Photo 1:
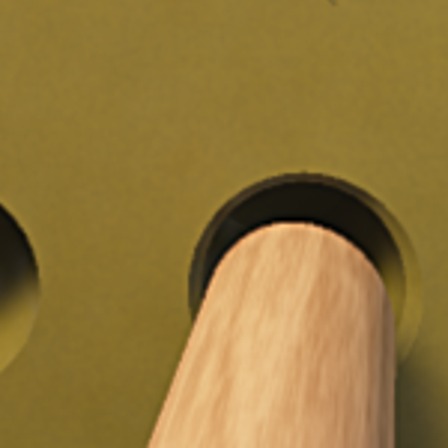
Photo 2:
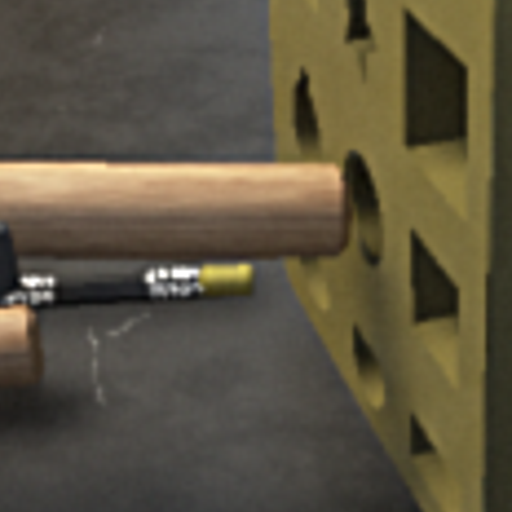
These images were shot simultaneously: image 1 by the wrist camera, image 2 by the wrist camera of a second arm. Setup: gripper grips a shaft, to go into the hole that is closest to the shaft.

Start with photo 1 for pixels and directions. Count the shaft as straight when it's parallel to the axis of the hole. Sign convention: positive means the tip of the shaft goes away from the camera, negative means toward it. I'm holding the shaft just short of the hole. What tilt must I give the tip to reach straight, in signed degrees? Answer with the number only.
-8

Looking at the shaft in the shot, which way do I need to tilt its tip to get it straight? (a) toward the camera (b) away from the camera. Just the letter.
a

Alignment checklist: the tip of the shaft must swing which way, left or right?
left

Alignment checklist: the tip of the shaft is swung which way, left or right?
right

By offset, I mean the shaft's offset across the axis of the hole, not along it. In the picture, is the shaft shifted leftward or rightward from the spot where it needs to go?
It's shifted leftward.
